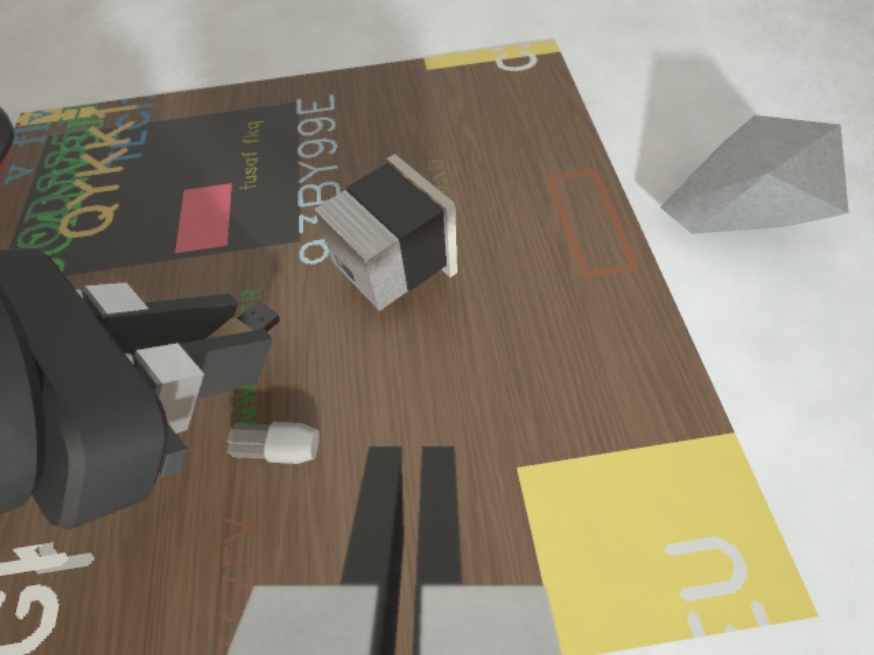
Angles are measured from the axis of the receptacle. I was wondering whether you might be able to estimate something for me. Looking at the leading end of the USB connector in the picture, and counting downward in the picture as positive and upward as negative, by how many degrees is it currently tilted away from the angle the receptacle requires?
-7°
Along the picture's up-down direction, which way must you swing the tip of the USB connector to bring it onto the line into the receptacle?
Downward
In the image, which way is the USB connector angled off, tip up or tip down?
Tip up
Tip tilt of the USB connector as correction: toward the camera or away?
As correction, the tip should be tilted 13° toward the camera.
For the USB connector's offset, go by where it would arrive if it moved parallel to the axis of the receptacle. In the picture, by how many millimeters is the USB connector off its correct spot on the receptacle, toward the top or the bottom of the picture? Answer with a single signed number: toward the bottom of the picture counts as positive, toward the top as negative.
-2.4 mm
